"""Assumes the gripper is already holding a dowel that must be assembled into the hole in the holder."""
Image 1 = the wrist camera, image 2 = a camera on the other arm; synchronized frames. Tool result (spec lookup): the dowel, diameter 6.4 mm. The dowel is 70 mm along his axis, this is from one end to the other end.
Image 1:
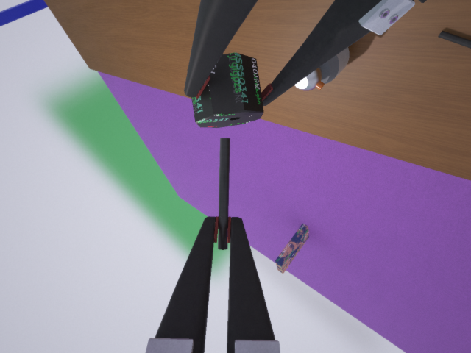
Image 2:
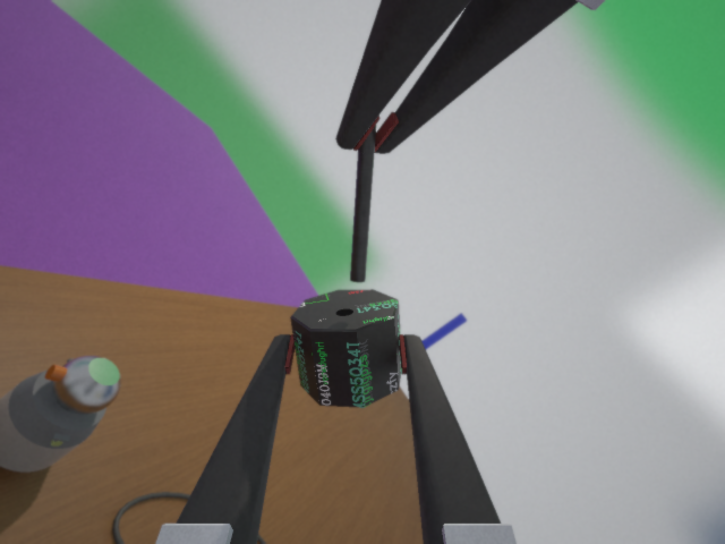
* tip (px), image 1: (225, 138)
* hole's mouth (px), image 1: (235, 118)
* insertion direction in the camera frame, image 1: [-0.15, -0.99, -0.04]
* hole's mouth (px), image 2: (344, 312)
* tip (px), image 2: (357, 280)
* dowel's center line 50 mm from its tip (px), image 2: (366, 151)
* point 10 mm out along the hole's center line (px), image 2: (342, 289)
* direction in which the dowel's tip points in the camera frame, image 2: [-0.07, 0.97, 0.22]
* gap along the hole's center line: 11.1 mm
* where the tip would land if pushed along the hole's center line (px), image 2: (359, 306)
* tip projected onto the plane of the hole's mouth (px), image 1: (222, 120)

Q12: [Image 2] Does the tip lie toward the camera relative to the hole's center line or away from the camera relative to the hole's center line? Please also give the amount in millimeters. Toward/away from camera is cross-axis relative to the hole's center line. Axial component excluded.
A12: away, 5.0 mm

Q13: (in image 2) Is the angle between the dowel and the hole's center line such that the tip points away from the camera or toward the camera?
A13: toward

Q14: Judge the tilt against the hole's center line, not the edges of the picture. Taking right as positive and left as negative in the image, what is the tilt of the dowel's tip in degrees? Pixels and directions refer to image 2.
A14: -9°

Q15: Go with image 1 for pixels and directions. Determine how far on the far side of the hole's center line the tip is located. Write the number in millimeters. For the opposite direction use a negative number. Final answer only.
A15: 1.1

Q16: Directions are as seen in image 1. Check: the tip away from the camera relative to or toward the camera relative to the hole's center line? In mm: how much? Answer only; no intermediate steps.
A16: away, 1.1 mm
